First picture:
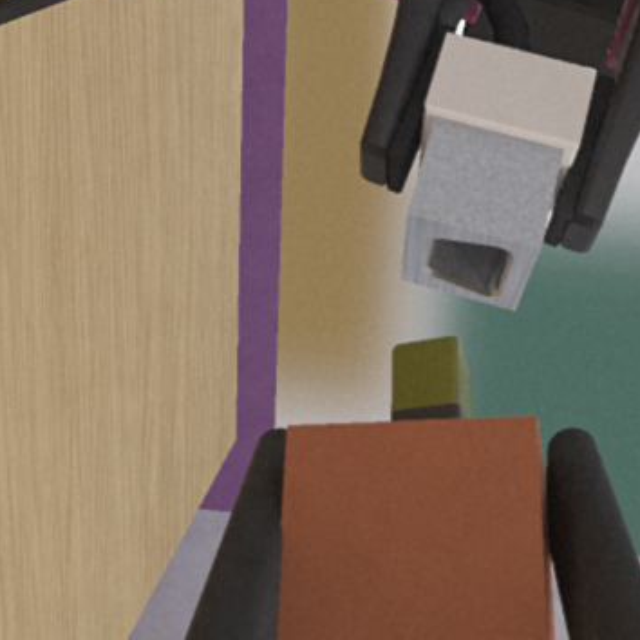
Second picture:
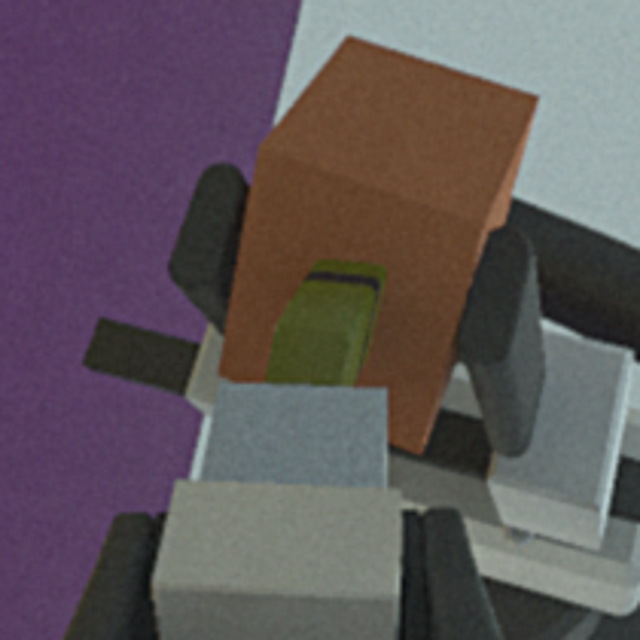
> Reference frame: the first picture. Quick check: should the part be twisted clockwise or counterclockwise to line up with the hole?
clockwise
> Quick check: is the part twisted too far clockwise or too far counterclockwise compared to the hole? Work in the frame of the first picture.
counterclockwise
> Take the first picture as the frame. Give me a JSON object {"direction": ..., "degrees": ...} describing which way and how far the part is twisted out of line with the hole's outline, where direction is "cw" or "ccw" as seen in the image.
{"direction": "ccw", "degrees": 11}
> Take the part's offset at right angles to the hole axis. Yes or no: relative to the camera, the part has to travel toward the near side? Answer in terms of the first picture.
Yes
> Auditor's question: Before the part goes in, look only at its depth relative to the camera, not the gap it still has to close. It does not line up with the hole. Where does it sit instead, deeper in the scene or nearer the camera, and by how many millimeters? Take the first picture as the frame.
Deeper in the scene, 2.3 mm
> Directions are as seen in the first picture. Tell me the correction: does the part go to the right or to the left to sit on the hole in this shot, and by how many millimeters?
To the right, 1.1 millimeters
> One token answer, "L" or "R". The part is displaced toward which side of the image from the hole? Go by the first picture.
L
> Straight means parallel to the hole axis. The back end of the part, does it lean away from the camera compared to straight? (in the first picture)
No
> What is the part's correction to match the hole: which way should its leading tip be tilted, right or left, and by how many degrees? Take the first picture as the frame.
Right, 15 degrees
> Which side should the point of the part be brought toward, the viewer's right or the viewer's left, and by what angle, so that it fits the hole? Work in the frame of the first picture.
The viewer's right, 15°
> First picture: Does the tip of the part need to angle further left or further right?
Further right
